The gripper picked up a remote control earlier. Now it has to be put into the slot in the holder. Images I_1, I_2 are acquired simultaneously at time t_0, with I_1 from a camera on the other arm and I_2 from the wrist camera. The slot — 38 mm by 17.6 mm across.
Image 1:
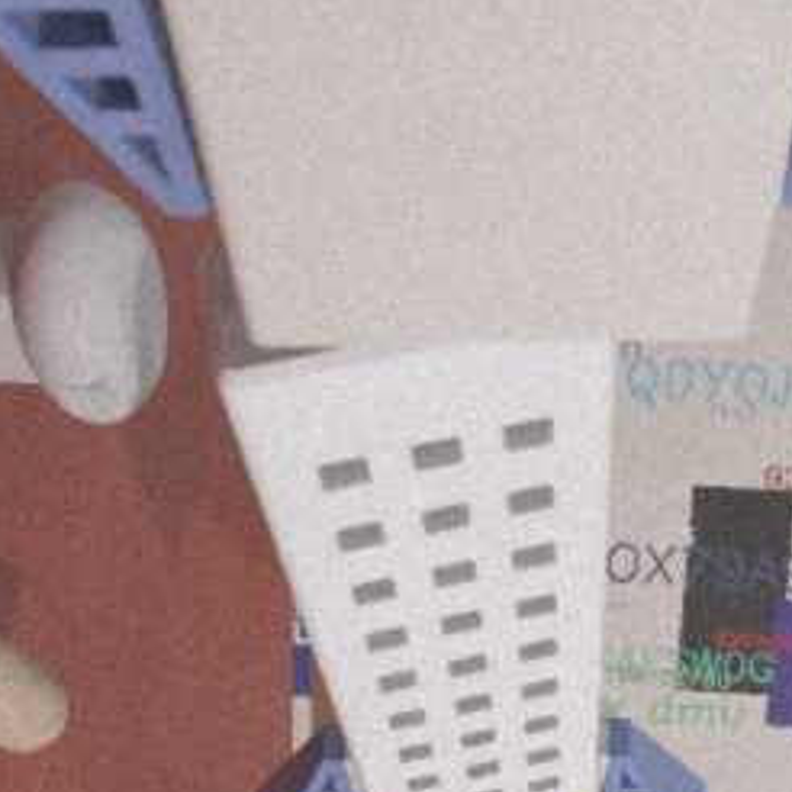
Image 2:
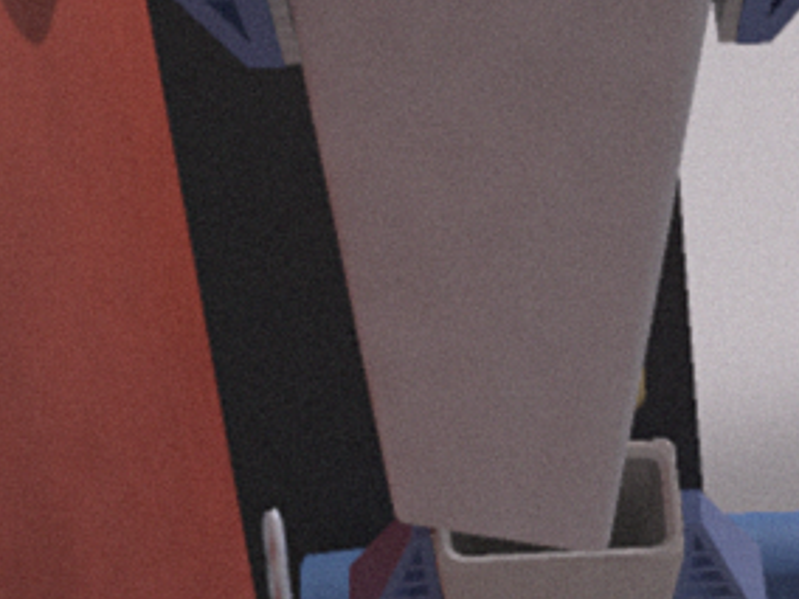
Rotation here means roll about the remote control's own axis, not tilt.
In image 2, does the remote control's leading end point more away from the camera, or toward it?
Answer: away

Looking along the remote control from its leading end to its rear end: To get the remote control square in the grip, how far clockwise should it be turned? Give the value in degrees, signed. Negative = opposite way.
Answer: +12

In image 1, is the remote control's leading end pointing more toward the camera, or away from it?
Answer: toward

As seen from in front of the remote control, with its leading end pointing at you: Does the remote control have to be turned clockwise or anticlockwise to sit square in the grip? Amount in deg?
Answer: 12° clockwise
